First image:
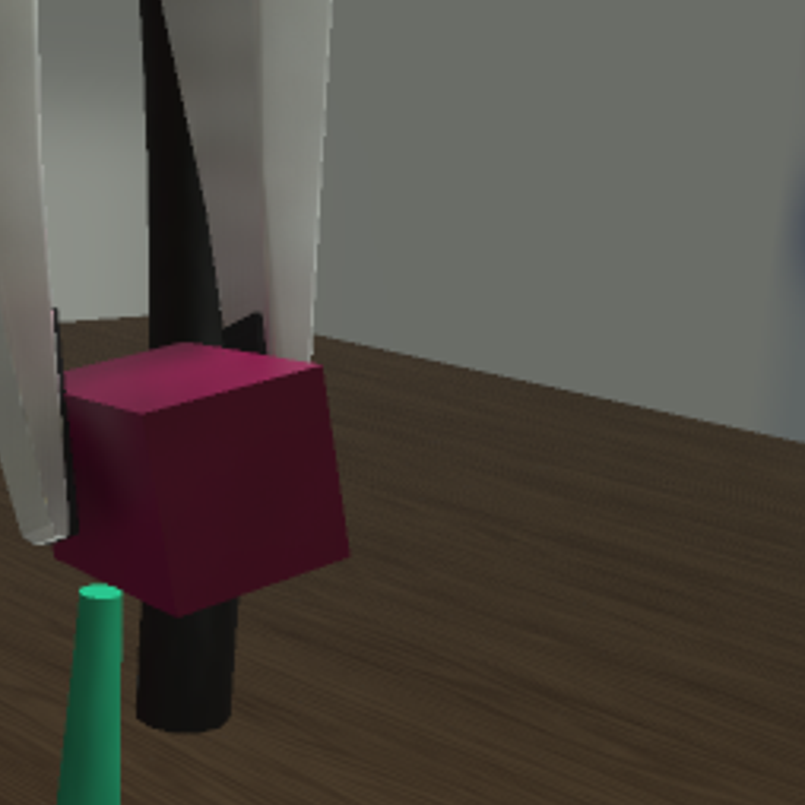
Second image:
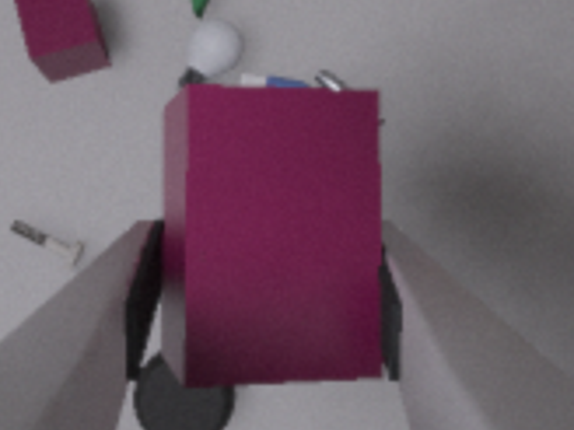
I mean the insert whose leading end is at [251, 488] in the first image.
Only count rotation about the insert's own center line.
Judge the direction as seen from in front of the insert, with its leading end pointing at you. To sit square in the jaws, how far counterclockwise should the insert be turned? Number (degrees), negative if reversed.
-13
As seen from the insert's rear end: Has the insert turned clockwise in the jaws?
yes
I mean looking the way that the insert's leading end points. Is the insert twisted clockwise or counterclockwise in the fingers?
clockwise
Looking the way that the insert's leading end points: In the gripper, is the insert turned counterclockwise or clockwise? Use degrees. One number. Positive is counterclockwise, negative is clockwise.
-13
